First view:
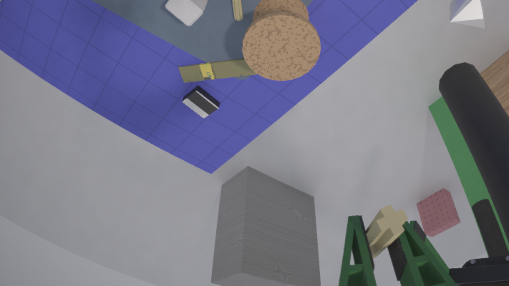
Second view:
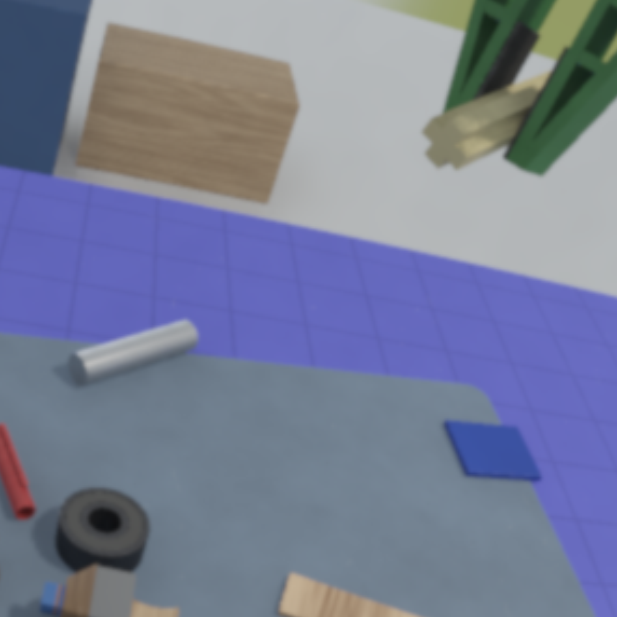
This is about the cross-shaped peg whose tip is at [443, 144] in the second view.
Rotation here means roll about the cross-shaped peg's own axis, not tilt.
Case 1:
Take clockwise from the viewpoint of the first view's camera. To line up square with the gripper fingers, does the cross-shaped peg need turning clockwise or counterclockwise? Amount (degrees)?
18 degrees clockwise
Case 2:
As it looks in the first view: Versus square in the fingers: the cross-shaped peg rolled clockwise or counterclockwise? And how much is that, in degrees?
18 degrees counterclockwise
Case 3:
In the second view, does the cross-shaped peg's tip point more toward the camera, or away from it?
toward
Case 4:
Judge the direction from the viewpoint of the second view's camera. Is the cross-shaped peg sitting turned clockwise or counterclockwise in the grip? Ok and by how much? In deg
18 degrees clockwise
